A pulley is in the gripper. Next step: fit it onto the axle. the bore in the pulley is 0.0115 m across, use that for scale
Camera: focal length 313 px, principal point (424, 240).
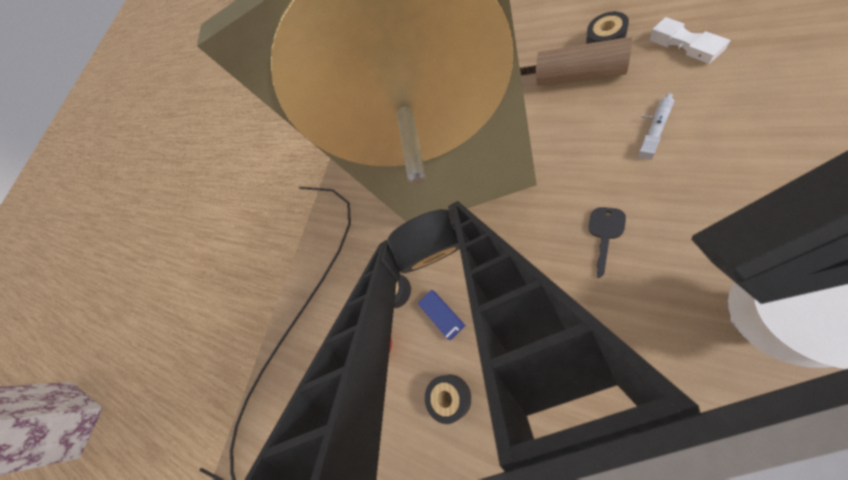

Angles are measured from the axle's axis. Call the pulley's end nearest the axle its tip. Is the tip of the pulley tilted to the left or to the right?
The tip is tilted to the left.

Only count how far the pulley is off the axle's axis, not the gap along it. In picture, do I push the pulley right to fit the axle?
Yes

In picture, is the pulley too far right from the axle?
No

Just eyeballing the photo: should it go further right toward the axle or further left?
It should go further right.

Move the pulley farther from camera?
No

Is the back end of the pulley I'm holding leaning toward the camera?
No.

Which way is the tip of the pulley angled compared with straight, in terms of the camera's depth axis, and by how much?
Toward the camera, 11°
